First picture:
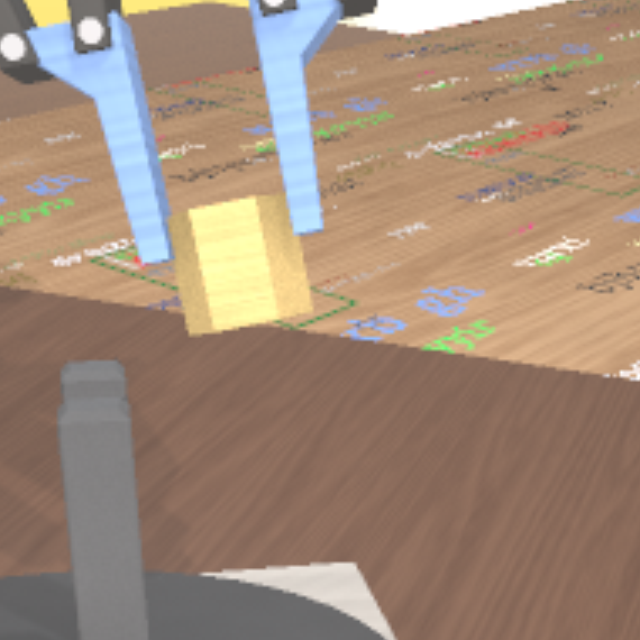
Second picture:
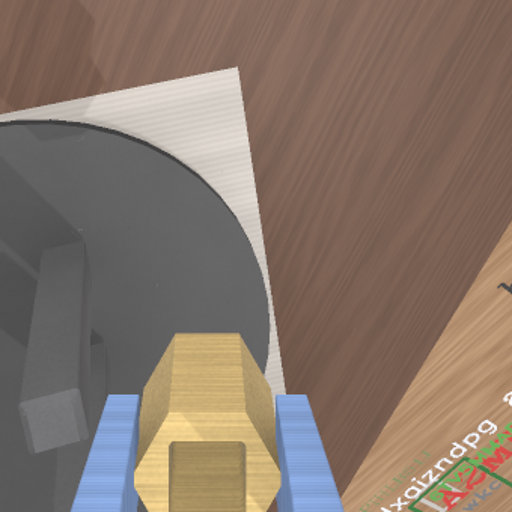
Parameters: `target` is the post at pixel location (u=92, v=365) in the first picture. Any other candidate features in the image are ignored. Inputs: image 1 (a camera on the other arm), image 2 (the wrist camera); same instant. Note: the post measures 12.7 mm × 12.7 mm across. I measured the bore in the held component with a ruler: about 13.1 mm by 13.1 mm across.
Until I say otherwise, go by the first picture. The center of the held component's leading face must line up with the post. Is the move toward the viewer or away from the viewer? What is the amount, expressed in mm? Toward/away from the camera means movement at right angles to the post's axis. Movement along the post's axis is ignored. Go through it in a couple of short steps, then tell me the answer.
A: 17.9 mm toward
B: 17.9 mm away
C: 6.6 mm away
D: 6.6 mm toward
The first picture: leading end at [251, 324], post at [92, 365]
The second picture: leading end at [207, 387], post at [53, 428]
Let g be the gap along the axis, d the offset away from the first picture's camera, and s the offset to the right in the first picture
s ≈ 32.5 mm
In the first picture it looks 6.5 mm out along the axis: 0.98 g + 0.19 d - 0.01 s = 6.5
In the second picture it looks -5.6 mm out along the axis: 0.69 g - 0.71 d - 0.15 s = -5.6
Solving: g = 5.7 mm, d = 6.6 mm
Final answer: D

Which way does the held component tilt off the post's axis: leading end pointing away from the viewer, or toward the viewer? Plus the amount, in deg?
toward, 9°

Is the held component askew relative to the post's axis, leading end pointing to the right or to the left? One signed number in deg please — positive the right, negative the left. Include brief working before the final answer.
Leading end at [251, 324]
20 mm back along its center line: [230, 223]
If it were straight, that would be at [246, 222]
The difference has a component of 15.0 px to the left
At about 5.0 px/mm, that's 15.0 / 5.0 = 3.0 mm
Its back end leans asin(3.0 / 20) = 9° that way, so its leading end points to the right
Final answer: 9

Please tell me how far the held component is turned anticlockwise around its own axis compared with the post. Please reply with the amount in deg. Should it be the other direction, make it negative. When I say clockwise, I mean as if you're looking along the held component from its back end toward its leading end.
-9

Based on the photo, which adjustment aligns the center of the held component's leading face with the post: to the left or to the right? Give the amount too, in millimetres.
left, 32.5 mm
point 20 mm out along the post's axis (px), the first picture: [82, 262]
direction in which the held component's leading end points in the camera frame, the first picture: [0.19, 0.95, 0.26]
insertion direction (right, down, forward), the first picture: [0.02, 0.92, 0.40]
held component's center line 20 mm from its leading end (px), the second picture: [207, 463]
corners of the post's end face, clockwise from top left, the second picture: [23, 413], [74, 399], [83, 442], [32, 456]
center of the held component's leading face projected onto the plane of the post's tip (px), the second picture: [202, 366]
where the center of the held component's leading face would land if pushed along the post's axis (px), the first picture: [252, 352]

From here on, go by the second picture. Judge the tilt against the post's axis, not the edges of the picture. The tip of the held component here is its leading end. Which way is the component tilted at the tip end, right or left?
Right

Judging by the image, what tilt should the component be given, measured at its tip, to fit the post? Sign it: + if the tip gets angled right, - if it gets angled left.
-9°
